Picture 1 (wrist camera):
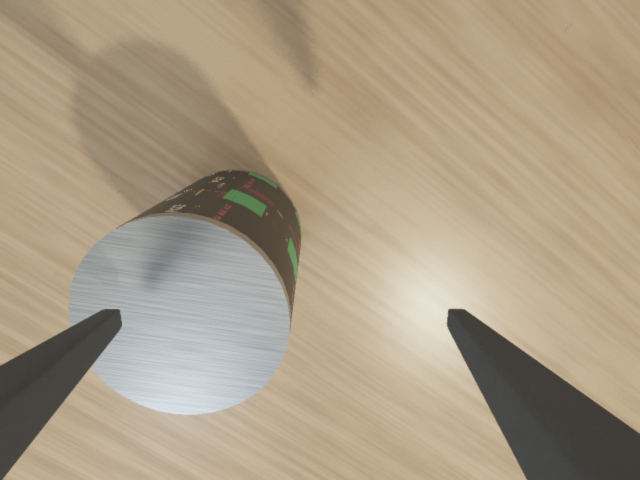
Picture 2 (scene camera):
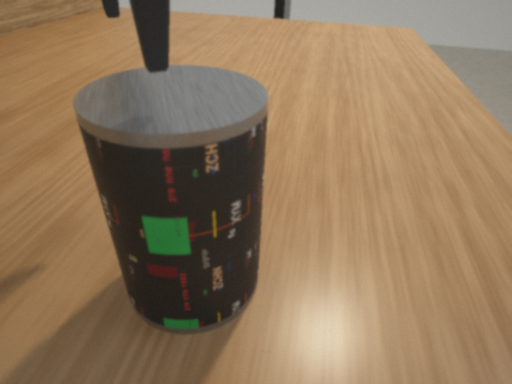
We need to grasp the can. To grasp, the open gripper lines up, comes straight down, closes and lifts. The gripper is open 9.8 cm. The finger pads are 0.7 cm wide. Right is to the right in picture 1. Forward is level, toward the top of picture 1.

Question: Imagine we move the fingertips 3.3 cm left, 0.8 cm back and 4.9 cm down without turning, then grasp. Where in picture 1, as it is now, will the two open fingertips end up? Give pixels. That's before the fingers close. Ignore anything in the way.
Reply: [96, 279] and [332, 278]

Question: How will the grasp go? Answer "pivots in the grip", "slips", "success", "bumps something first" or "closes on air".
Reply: success

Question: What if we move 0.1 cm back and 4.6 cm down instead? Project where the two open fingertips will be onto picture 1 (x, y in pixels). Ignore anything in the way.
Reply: [171, 266] and [413, 266]
